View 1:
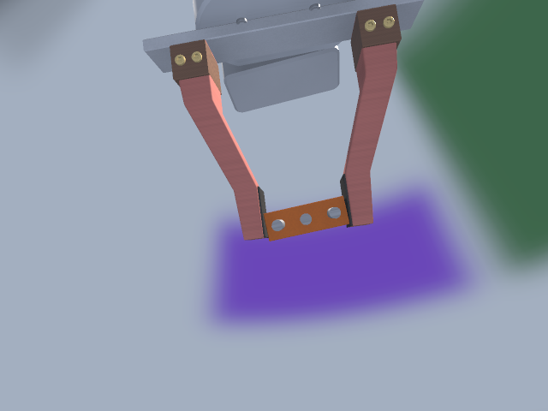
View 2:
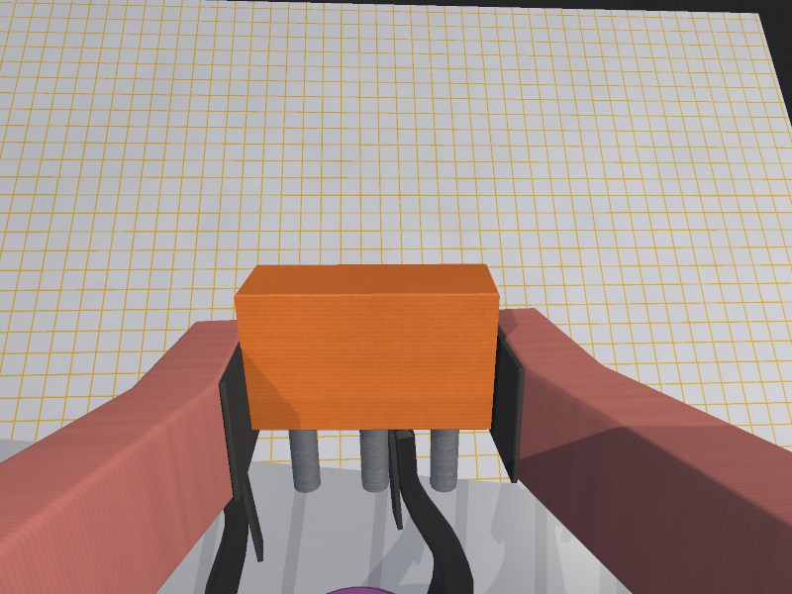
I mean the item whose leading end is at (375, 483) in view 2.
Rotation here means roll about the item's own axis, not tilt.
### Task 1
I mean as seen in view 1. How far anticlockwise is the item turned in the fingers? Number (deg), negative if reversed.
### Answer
5

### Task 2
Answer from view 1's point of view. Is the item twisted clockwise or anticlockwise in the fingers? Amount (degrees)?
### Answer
5° anticlockwise

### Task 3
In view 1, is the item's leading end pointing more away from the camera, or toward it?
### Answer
Toward

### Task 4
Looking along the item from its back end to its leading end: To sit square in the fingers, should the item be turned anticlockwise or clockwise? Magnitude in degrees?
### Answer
5° anticlockwise

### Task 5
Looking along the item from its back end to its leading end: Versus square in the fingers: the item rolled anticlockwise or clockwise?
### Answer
Clockwise
